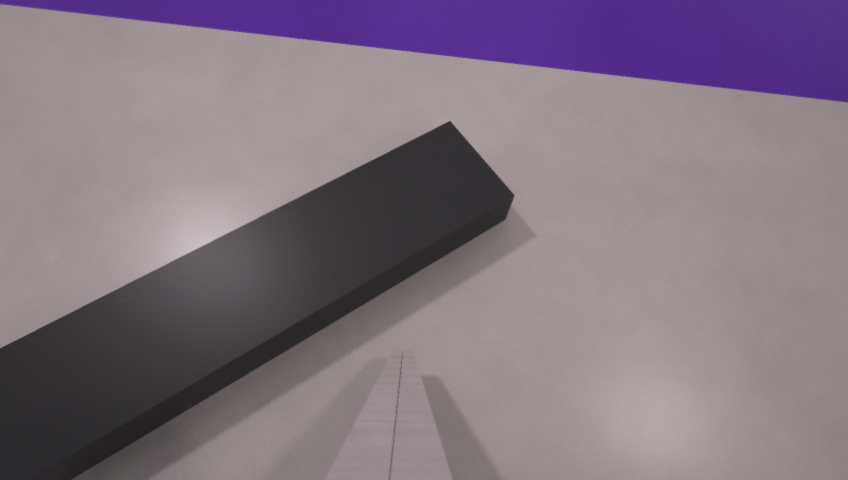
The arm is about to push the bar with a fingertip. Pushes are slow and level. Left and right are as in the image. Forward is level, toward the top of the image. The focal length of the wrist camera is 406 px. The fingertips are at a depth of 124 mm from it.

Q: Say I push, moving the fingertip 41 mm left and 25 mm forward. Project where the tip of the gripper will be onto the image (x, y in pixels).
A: [281, 278]

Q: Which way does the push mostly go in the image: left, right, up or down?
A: left

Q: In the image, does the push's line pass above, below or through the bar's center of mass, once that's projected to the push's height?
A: Through it

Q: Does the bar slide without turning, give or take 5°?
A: Yes

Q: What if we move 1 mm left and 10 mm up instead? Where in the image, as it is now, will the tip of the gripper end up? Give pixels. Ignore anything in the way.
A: [397, 348]

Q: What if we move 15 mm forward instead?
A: [404, 307]

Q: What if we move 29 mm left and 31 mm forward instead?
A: [319, 261]

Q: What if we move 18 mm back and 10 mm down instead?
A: [403, 420]
